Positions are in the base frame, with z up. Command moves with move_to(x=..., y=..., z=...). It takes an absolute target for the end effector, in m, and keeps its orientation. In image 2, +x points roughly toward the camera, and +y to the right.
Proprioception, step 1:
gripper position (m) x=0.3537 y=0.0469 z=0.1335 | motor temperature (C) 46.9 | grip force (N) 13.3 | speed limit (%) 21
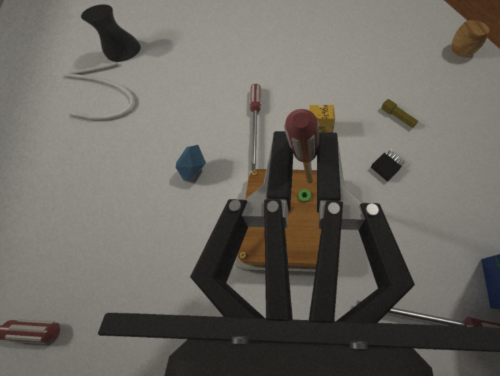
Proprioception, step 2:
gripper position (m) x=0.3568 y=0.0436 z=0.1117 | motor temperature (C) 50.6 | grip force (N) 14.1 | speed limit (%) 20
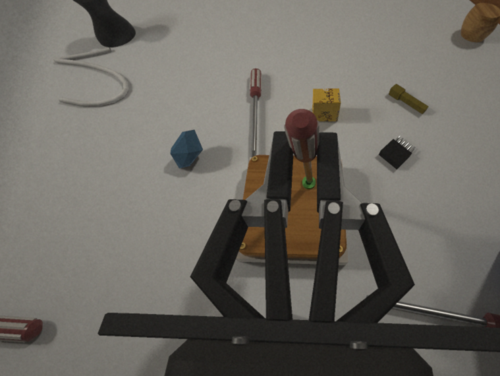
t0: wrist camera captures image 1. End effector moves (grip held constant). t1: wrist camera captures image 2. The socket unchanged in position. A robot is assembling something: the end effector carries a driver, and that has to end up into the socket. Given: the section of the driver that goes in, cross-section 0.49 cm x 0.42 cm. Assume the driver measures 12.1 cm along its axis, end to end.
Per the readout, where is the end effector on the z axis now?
0.1117 m

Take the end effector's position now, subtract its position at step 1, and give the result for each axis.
x=0.0031 y=-0.0033 z=-0.0218

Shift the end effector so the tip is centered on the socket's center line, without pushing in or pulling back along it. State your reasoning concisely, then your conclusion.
Now at x=0.3568 y=0.0436 z=0.1117
Move by x=-0.0002 y=-0.0007 z=0.0000
x: 0.3568 - 0.0002 = 0.3566
y: 0.0436 - 0.0007 = 0.0429
z: 0.1117 + 0.0000 = 0.1117
Answer: move_to(x=0.3566, y=0.0429, z=0.1117)
